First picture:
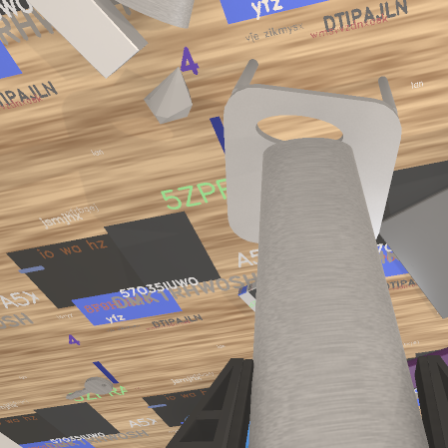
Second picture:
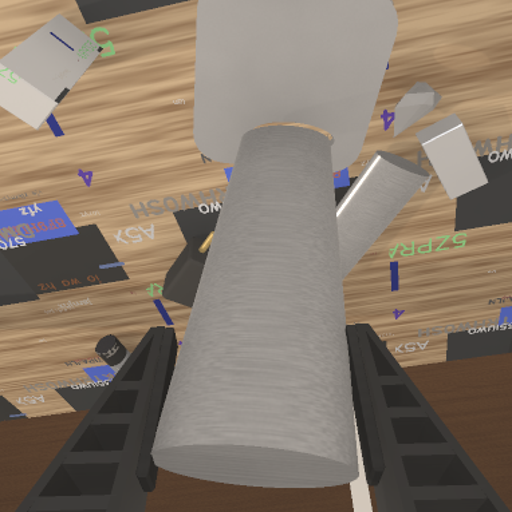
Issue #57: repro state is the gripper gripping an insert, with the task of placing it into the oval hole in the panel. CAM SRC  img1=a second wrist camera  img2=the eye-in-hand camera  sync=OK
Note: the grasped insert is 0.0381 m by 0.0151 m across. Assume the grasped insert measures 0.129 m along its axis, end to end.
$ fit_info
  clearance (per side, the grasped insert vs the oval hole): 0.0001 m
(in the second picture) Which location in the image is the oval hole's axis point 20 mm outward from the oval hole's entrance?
(295, 161)
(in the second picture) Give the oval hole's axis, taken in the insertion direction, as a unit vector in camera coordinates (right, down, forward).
[-0.03, -0.61, 0.79]
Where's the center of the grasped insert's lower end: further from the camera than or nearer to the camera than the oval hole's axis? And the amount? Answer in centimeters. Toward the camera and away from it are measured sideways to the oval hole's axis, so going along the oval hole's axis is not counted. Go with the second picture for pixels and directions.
nearer, 0.5 cm
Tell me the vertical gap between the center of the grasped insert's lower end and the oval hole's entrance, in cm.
1.1 cm
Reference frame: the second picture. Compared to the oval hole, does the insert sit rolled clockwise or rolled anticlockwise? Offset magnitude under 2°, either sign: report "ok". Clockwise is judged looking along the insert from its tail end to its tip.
anticlockwise
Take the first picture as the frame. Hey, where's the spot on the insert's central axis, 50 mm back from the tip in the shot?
(316, 231)
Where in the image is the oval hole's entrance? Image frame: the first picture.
(300, 132)
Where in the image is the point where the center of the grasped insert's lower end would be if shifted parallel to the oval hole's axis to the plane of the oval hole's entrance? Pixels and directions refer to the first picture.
(309, 141)
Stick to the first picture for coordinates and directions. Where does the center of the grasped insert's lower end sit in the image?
(308, 153)
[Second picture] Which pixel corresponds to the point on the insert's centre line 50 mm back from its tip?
(278, 209)
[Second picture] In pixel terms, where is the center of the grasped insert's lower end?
(285, 141)
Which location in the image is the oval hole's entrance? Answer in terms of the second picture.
(292, 137)
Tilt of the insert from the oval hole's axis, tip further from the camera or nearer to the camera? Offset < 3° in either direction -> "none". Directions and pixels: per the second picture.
further
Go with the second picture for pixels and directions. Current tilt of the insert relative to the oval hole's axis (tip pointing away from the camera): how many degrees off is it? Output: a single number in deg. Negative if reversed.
+5
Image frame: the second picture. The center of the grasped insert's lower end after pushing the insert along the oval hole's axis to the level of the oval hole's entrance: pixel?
(284, 128)
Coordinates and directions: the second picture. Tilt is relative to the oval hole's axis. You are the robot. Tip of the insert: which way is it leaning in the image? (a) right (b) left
a
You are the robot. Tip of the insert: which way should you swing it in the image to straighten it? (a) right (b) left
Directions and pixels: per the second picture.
b
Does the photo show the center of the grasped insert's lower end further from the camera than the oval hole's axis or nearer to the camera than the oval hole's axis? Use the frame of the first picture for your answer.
further
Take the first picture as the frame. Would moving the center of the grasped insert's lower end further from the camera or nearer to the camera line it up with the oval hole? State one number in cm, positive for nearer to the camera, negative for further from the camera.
+0.4
